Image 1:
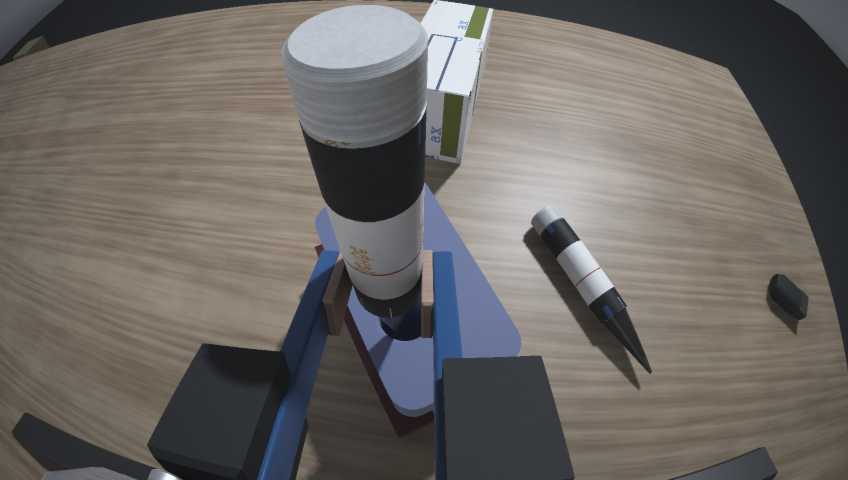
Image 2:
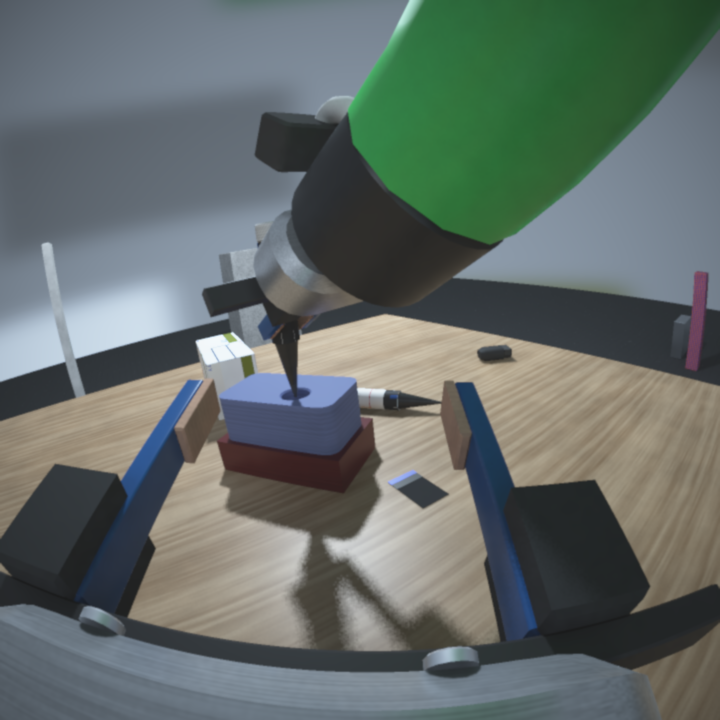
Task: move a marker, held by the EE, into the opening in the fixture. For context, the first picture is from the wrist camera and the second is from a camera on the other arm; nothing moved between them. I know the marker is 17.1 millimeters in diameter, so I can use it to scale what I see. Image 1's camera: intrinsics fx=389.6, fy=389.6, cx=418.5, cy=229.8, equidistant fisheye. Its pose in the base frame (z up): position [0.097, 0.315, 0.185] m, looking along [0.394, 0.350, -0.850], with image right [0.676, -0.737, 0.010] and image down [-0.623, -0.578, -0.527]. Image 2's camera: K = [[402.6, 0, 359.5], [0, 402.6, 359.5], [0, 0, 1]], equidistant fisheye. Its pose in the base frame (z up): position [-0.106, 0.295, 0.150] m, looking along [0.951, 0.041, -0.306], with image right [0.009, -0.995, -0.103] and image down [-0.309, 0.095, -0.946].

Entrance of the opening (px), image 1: [404, 314]
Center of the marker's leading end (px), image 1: [395, 328]
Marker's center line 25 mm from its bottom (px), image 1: [391, 302]
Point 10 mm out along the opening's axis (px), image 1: [404, 304]
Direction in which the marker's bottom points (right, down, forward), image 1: [-0.01, 0.53, 0.85]
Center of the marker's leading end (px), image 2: [295, 397]
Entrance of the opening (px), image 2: [295, 393]
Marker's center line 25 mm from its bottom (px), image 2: [289, 359]
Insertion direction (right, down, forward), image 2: [0.10, 0.95, 0.31]
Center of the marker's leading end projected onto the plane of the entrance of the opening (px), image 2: [295, 397]
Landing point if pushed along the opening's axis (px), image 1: [395, 329]
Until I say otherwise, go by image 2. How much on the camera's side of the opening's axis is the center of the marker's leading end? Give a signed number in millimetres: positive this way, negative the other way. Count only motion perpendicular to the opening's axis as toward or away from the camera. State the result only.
6.2
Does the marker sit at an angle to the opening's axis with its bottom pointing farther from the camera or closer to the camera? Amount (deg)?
0°
